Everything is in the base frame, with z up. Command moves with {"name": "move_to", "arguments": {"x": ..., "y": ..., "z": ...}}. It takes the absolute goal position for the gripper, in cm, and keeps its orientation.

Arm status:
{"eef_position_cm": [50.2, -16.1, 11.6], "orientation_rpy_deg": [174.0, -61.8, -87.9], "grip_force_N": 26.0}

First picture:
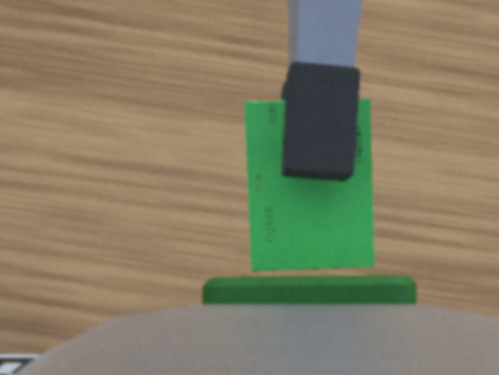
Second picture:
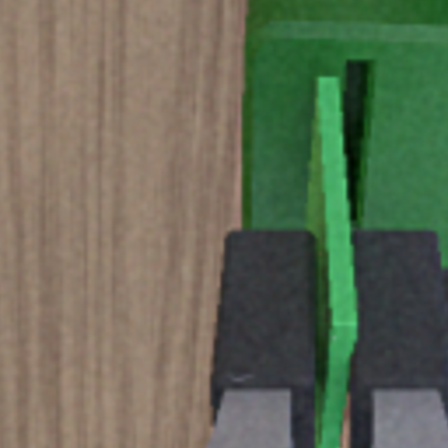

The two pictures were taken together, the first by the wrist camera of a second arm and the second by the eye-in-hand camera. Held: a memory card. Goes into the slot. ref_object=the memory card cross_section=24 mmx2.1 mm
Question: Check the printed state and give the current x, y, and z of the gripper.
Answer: [50.2, -16.1, 11.6]
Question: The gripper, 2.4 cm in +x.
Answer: {"name": "move_to", "arguments": {"x": 52.6, "y": -16.1, "z": 11.6}}
